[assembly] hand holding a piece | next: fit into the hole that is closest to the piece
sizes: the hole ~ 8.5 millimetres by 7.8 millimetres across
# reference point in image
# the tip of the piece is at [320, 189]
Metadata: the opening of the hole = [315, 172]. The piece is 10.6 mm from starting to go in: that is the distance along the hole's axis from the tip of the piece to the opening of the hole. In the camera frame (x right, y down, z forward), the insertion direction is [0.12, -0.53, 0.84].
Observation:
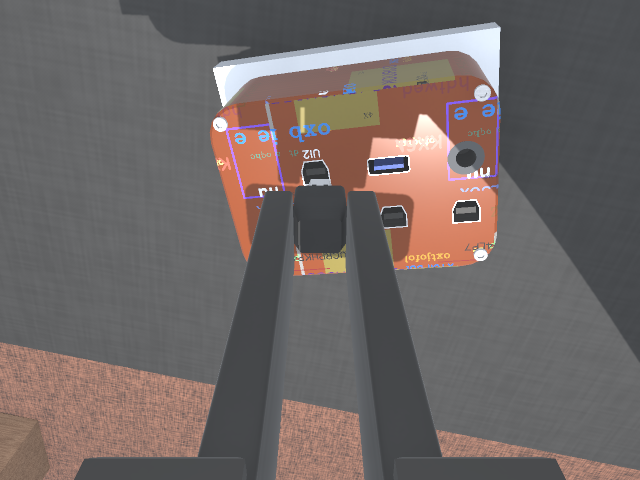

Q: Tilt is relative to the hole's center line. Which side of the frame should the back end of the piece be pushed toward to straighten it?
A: Left
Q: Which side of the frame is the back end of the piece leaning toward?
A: Right
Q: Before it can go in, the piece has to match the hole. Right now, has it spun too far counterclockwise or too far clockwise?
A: clockwise
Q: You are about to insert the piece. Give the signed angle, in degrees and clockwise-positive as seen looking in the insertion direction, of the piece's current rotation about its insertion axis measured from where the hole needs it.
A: +9°
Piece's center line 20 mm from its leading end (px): [320, 216]
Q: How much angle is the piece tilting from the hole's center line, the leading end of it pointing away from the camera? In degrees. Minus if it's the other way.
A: 6
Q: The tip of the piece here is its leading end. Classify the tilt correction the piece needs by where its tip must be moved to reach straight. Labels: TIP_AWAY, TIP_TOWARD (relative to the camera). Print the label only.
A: TIP_TOWARD
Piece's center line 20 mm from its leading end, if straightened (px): [311, 221]
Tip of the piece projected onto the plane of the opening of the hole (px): [323, 175]
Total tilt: 8°
